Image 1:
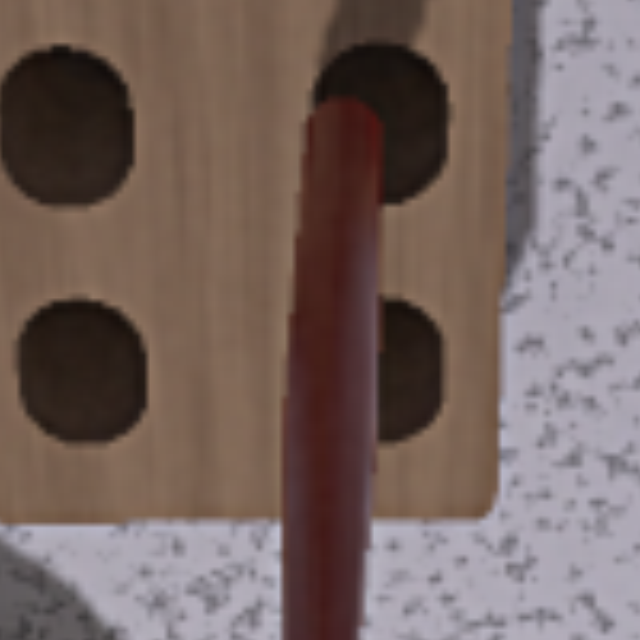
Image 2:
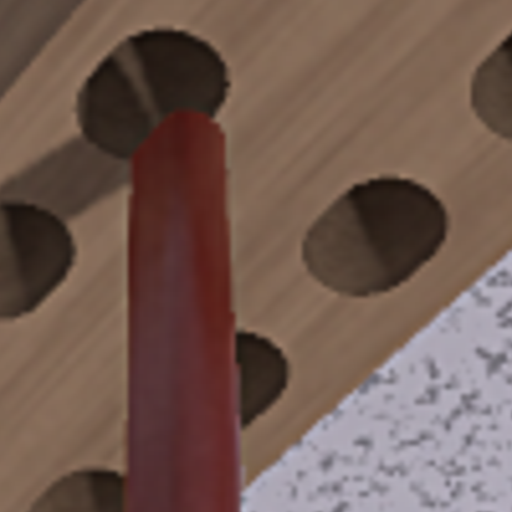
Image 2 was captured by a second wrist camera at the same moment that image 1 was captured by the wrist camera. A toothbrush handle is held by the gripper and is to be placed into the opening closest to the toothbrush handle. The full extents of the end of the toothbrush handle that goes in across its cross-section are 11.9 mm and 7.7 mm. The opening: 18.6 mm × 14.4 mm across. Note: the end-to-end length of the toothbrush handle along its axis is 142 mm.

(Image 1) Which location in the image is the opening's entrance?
(379, 125)

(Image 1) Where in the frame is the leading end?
(343, 136)

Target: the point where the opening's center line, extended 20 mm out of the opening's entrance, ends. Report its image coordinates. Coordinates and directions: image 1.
(379, 207)

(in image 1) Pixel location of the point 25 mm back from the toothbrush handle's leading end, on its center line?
(338, 243)

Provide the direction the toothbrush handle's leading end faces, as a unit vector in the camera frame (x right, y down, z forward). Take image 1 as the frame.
[0.00, -0.60, 0.80]

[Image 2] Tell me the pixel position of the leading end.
(176, 133)

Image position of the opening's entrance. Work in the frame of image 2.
(151, 96)

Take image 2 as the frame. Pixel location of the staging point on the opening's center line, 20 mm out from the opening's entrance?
(151, 196)

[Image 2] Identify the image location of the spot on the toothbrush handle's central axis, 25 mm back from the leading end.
(179, 266)

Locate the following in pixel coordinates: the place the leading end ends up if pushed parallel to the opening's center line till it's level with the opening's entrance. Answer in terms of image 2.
(176, 115)

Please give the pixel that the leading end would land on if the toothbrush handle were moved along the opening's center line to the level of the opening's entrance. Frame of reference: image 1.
(343, 121)

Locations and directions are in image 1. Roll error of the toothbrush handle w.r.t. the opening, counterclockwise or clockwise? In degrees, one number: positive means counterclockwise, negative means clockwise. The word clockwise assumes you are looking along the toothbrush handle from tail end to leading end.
0

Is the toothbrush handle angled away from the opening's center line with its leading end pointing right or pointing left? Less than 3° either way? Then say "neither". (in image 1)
neither

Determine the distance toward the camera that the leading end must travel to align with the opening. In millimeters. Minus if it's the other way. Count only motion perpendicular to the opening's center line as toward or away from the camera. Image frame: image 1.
-0.3

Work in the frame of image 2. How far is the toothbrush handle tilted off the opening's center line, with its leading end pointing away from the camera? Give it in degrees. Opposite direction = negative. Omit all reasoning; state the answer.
0

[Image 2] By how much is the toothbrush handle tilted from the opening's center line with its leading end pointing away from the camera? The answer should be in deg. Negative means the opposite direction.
0
